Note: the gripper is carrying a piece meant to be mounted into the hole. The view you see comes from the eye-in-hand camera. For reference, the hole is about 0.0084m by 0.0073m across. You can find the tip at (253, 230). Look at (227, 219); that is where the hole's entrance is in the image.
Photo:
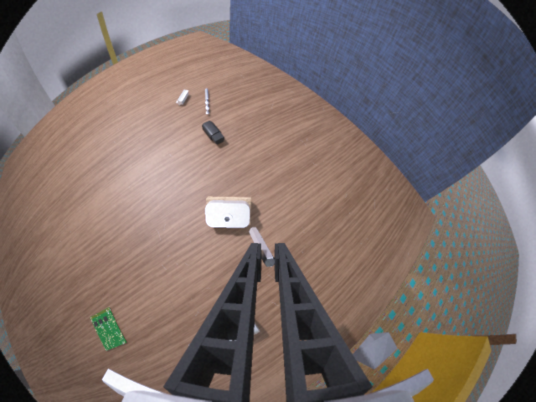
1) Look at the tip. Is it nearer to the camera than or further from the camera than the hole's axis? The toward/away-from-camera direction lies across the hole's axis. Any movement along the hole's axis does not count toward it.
nearer
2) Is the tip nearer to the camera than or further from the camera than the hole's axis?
nearer
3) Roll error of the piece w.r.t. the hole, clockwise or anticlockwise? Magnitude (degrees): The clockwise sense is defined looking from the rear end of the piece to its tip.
Can't tell exactly from this view: probably between 17.0 degrees clockwise and 24.0 degrees anticlockwise. I'd look again from closer, or from another side.
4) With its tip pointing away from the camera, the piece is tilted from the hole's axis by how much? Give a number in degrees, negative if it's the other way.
+1.7
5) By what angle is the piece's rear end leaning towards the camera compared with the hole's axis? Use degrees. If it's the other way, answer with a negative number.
+1.7
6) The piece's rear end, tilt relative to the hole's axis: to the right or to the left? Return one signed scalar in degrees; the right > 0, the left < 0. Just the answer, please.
+9.4
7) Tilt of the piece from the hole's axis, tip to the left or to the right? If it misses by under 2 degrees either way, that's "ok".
left
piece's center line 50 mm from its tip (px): (270, 262)
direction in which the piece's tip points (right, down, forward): [-0.27, -0.24, 0.93]
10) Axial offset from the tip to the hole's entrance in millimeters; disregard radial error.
Unclear from this far: about 66 to 92 mm. A closer look would settle it.
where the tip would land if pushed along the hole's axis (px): (251, 204)
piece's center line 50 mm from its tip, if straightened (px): (256, 263)
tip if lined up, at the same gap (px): (218, 250)
